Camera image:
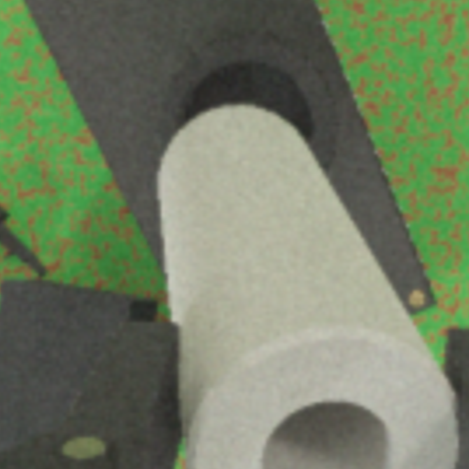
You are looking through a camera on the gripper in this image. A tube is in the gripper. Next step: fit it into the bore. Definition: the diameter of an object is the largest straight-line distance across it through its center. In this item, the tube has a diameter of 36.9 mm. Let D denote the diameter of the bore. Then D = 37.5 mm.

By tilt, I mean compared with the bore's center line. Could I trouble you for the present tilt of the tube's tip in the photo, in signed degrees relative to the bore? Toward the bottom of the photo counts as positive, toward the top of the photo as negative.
-5°
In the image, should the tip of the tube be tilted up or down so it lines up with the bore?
down
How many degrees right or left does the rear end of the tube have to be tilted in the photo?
8° left.
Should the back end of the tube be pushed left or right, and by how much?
Left, 8°
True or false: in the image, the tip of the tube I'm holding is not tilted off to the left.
False
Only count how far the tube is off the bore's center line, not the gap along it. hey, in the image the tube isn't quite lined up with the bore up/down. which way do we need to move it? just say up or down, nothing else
up
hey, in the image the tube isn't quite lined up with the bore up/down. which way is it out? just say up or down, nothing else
down
